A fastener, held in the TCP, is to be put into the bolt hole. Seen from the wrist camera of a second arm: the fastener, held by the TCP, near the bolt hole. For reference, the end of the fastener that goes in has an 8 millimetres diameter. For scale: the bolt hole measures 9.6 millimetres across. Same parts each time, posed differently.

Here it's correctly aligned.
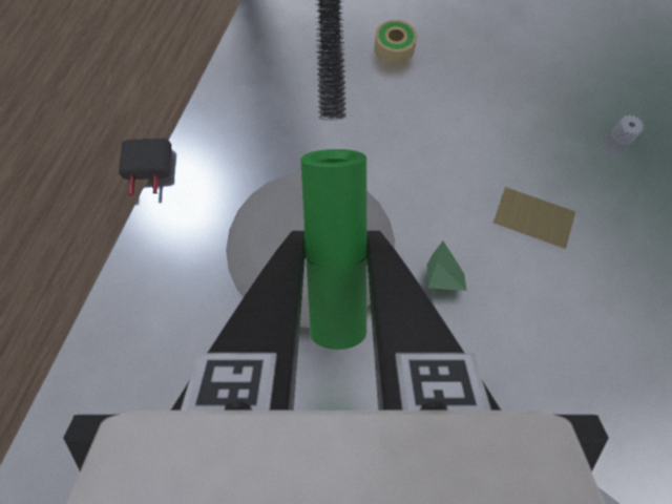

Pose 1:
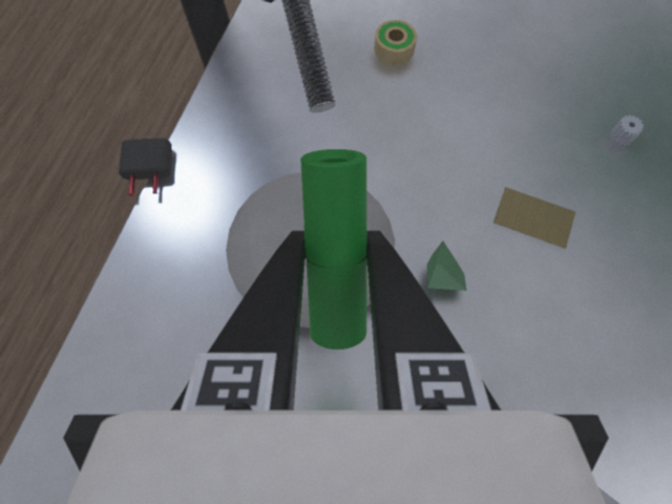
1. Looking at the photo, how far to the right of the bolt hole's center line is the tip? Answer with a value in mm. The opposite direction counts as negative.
-3
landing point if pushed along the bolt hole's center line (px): (324, 151)

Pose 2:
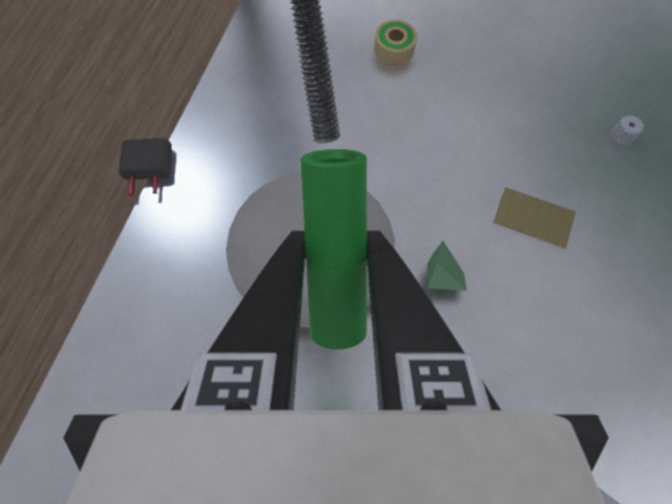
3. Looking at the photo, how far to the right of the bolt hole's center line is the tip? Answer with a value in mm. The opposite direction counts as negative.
-2
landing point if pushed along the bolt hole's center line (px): (327, 157)

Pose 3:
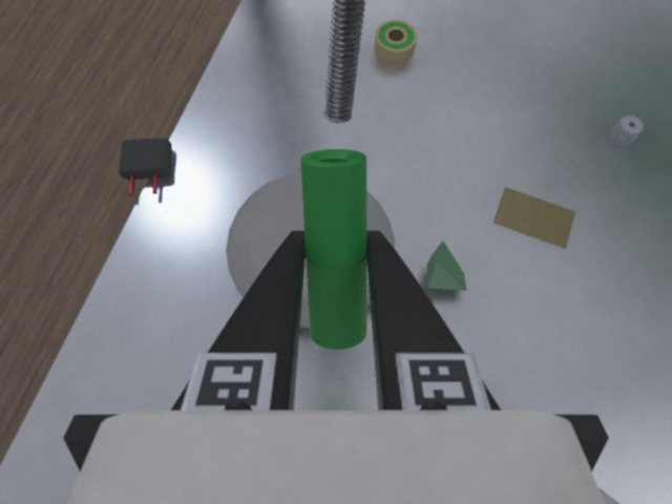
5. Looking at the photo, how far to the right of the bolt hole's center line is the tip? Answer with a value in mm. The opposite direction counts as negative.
1
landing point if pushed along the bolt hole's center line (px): (338, 155)

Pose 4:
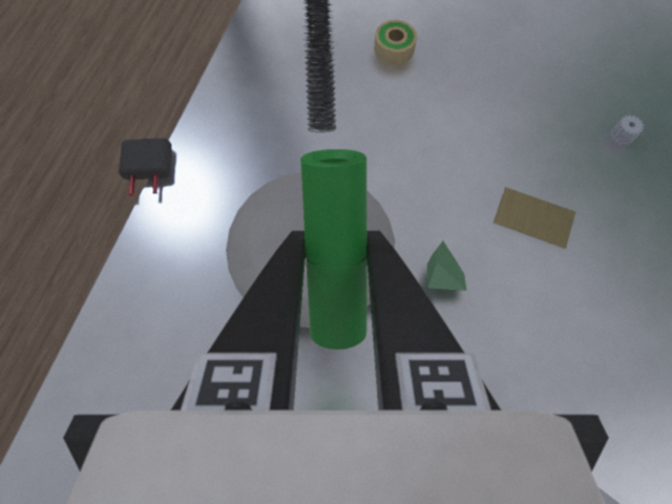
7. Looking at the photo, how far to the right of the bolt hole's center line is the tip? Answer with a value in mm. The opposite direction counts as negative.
-3
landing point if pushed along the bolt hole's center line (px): (323, 161)

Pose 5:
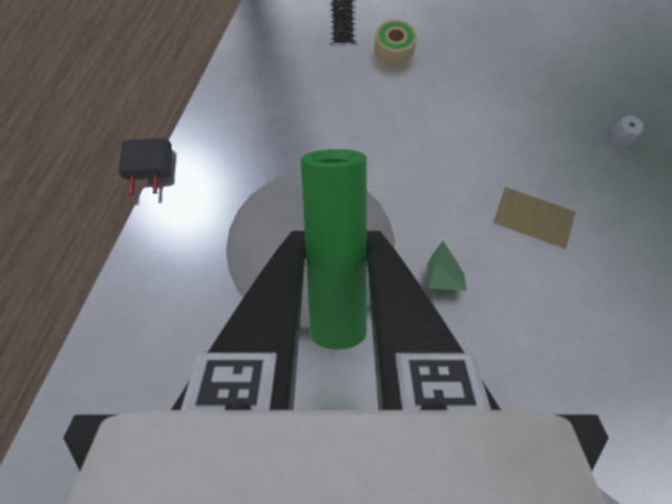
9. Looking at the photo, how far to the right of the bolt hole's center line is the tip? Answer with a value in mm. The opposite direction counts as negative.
3
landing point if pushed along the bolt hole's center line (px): (345, 151)

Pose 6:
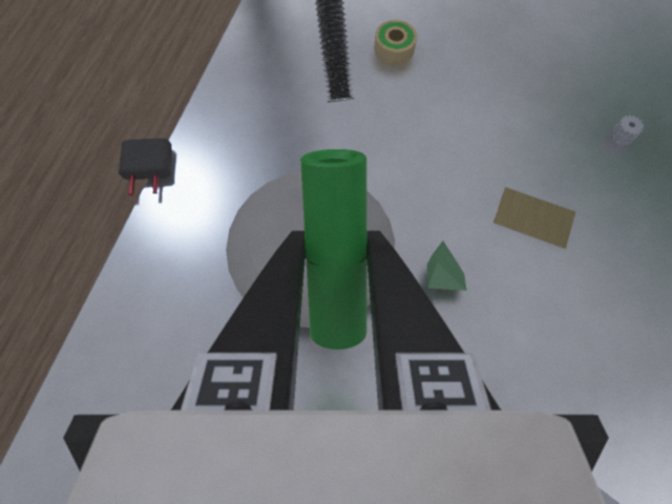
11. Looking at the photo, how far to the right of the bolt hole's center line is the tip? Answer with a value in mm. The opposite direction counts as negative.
2
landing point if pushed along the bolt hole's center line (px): (341, 153)

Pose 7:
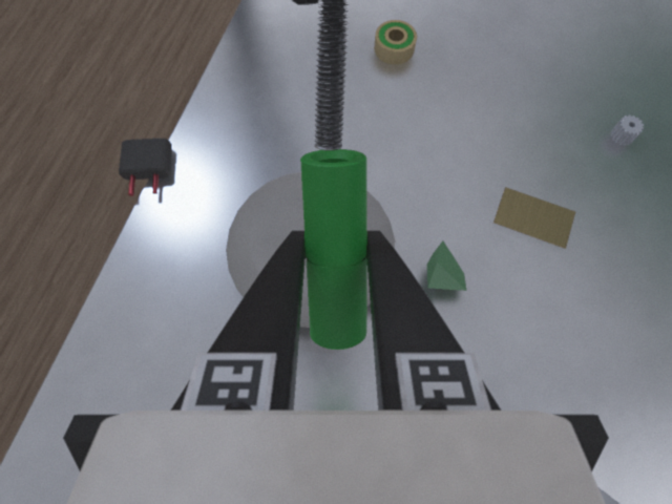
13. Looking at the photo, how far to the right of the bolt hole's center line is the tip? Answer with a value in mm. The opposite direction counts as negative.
-1
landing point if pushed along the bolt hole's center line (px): (328, 158)
